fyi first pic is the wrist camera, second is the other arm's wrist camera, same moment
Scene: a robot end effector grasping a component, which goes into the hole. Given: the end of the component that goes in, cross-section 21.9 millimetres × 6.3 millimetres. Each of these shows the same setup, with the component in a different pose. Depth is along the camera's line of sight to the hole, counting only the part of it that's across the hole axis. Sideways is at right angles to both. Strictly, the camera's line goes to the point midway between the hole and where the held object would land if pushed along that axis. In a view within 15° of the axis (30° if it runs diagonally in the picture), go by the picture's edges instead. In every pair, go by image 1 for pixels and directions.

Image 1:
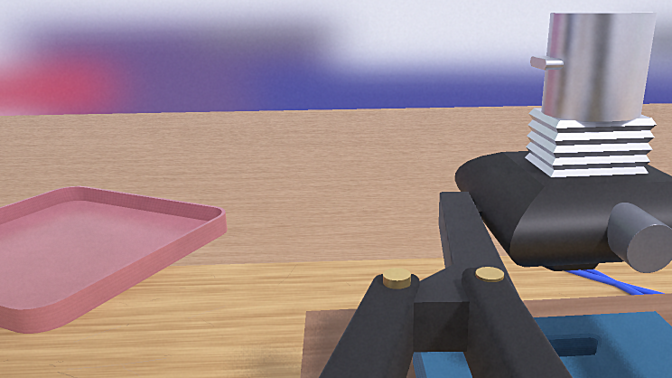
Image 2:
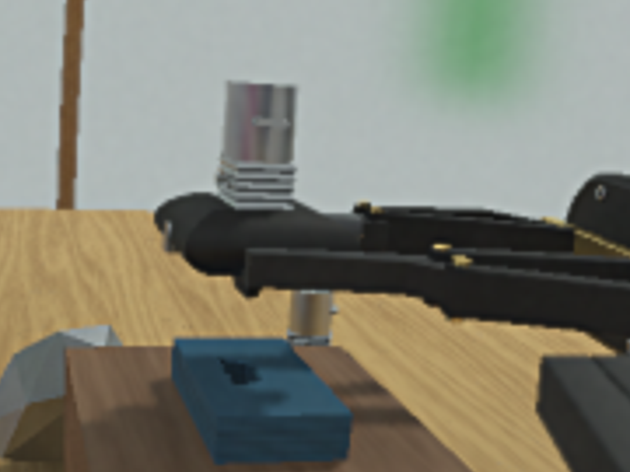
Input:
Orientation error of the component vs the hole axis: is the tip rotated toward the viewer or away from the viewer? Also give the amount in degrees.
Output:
0.0°
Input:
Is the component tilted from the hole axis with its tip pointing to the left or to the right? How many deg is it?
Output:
0.0°
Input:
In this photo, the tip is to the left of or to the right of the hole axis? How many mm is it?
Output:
right, 0.5 mm
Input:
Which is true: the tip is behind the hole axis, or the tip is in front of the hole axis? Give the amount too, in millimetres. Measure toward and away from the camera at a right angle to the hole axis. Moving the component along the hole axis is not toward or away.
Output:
in front, 0.2 mm
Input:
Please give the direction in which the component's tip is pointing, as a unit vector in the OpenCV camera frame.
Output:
[0.01, 0.94, 0.35]
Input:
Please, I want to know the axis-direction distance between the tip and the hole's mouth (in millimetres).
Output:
23.7 mm

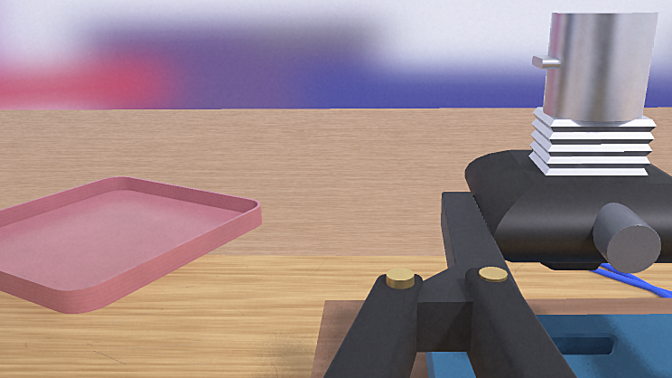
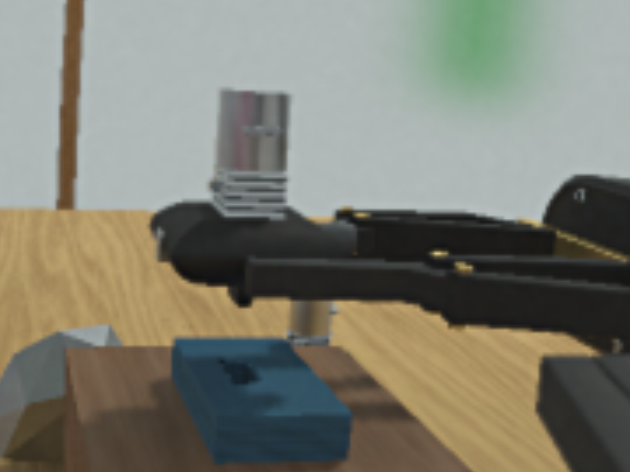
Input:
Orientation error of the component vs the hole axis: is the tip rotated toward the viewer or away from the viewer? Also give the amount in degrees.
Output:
0.0°
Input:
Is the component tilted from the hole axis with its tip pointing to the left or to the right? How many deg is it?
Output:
0.0°
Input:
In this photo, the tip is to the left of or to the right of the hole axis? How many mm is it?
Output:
left, 2.5 mm
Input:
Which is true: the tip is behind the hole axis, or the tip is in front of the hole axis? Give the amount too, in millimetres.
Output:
behind, 1.1 mm
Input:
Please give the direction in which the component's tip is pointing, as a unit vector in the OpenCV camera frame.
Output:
[0.01, 0.94, 0.35]
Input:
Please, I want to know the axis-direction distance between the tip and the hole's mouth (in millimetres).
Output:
21.6 mm

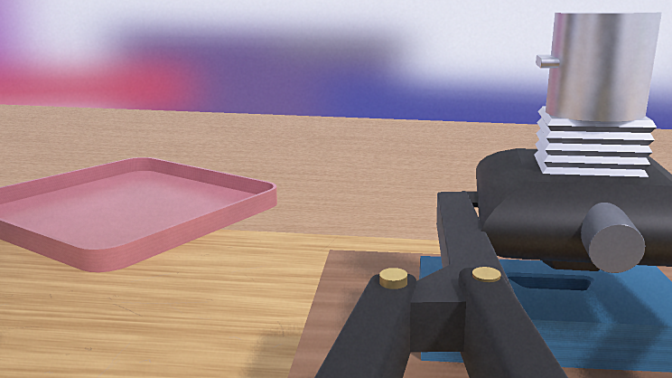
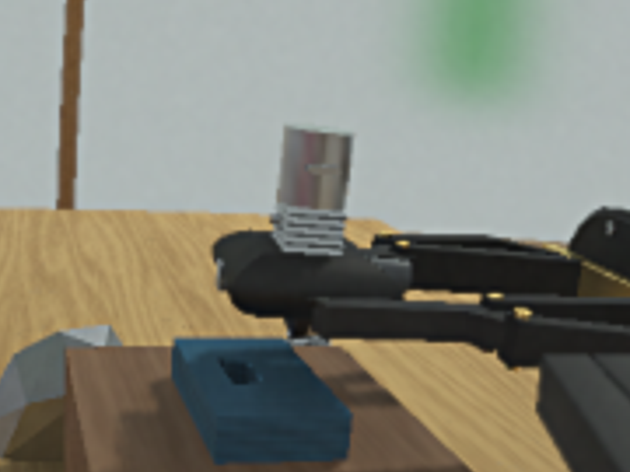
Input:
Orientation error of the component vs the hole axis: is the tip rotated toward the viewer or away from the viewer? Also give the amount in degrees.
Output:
away, 1.8°
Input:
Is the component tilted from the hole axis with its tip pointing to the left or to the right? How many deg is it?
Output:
right, 1.4°
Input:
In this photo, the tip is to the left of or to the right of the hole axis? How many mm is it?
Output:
right, 5.1 mm
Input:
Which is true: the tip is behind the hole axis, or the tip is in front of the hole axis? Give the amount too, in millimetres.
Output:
in front, 15.1 mm
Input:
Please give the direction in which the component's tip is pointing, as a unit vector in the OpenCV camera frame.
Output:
[0.01, 0.94, 0.35]
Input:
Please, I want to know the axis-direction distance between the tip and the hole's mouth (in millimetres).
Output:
12.1 mm

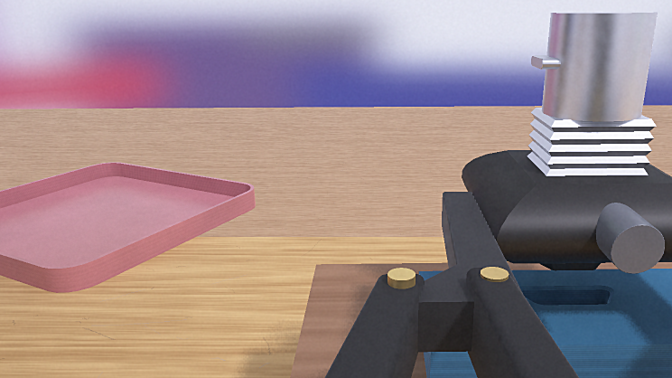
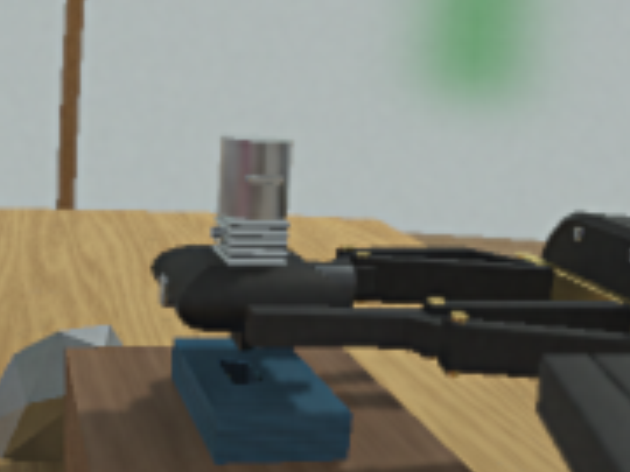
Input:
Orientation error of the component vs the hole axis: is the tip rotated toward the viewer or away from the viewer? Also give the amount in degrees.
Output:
0.0°
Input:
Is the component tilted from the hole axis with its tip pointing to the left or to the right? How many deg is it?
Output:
0.0°
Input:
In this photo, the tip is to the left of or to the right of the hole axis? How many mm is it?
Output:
0.0 mm
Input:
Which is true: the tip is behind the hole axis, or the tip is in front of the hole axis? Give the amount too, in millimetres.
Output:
0.0 mm
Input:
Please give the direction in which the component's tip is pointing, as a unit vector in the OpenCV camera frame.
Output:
[0.01, 0.94, 0.35]
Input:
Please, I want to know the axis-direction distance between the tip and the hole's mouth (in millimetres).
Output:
8.1 mm
